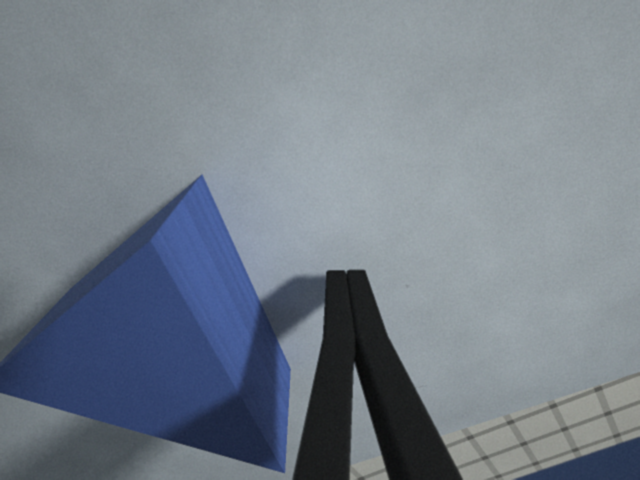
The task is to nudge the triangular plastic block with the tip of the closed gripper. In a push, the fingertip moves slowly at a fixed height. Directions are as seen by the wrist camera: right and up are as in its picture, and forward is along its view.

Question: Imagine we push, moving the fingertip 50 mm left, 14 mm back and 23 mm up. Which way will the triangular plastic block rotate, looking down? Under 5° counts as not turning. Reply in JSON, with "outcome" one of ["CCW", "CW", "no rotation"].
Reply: {"outcome": "CCW"}

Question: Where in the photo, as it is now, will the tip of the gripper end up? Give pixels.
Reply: (169, 209)

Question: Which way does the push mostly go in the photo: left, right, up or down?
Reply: left

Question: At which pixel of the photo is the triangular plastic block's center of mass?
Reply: (174, 327)

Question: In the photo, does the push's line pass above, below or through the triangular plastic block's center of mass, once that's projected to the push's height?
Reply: Above it

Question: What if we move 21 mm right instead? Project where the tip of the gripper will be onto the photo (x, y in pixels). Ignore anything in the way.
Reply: (412, 284)
